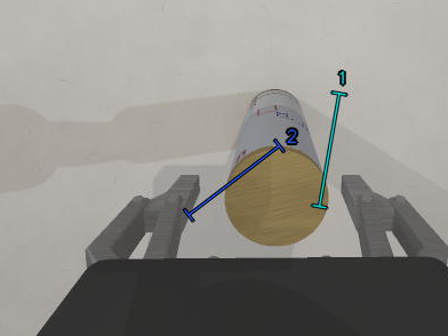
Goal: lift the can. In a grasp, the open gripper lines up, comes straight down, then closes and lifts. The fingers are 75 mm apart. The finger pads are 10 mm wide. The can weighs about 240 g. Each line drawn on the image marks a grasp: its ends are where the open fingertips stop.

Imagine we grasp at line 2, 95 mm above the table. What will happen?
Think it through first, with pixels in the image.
Open fingertips: (188, 215) and (279, 145)
Way in: a finger hits the can at (287, 184).
Answer: A finger hits the can on the way in.
